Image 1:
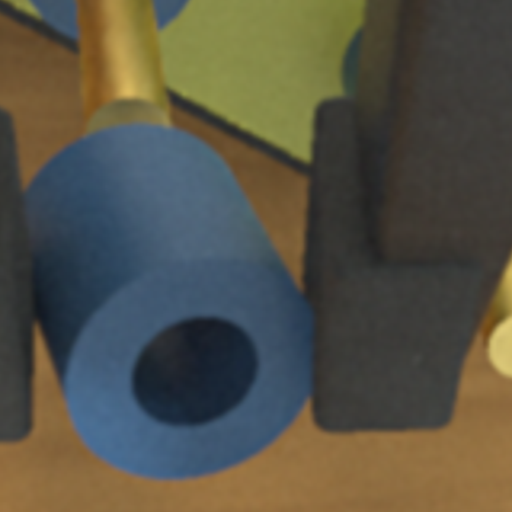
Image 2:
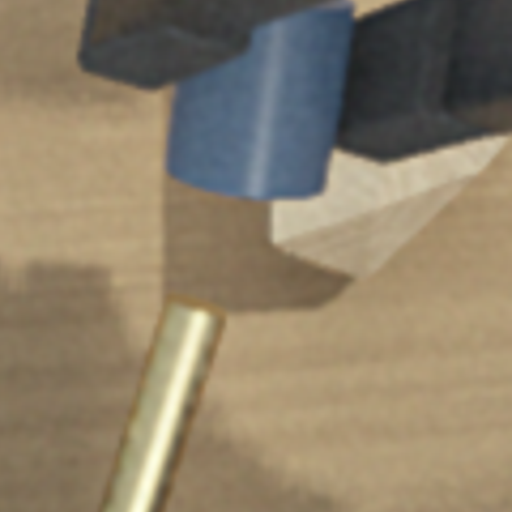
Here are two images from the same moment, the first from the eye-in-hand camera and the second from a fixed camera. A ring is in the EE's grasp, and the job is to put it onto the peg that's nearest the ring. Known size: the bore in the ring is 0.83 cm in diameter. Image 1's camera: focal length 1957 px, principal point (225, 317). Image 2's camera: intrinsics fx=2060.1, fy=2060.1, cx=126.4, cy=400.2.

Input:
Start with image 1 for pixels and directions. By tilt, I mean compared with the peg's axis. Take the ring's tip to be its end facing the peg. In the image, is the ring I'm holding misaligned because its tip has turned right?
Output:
No
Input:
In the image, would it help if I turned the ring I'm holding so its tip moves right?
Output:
Yes
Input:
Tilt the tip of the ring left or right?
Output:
Right
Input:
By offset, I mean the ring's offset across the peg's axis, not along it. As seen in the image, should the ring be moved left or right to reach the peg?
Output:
Right
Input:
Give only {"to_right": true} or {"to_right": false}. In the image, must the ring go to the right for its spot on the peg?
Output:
{"to_right": true}
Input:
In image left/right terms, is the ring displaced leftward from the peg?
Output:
Yes
